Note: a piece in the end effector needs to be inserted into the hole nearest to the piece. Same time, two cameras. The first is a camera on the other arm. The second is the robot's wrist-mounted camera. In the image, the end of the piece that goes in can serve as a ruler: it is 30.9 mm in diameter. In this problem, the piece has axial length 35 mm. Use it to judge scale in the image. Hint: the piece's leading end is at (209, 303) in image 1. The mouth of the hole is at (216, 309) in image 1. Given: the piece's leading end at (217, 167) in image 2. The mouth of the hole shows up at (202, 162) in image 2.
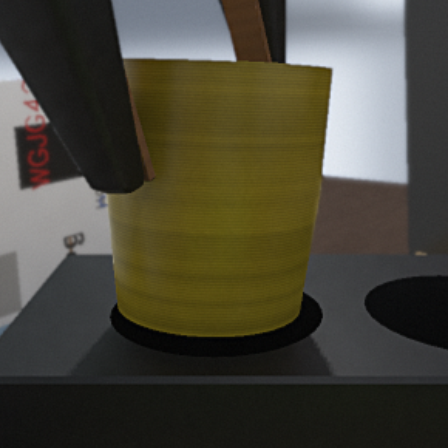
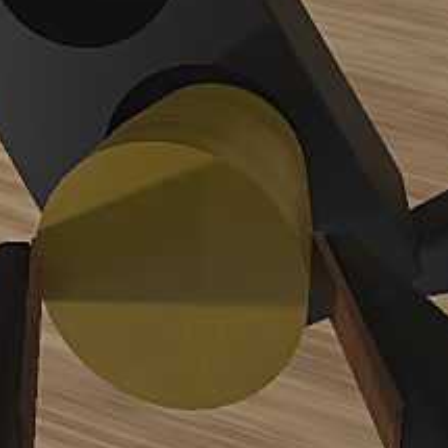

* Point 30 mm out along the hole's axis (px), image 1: (216, 111)
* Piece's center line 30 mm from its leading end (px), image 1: (216, 98)
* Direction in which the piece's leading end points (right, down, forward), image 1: [-0.04, 1.00, 0.08]
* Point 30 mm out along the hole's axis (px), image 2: (170, 253)
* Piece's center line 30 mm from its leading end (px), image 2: (174, 257)
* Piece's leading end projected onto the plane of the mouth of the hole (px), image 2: (218, 162)
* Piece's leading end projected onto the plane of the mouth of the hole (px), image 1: (209, 316)

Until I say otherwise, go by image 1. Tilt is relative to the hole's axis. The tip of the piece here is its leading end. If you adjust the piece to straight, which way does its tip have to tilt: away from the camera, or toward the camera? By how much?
Away from the camera, 3 degrees

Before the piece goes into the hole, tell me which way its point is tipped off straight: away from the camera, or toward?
Toward

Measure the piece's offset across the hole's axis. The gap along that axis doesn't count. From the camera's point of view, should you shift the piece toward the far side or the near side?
The far side

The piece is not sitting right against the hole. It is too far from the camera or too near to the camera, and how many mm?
Too near to the camera, by 2 mm.

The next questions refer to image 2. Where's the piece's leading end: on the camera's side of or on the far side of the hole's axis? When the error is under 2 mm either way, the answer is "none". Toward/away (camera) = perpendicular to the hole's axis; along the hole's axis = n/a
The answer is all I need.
none

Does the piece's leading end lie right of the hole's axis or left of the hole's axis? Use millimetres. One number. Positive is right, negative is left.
2
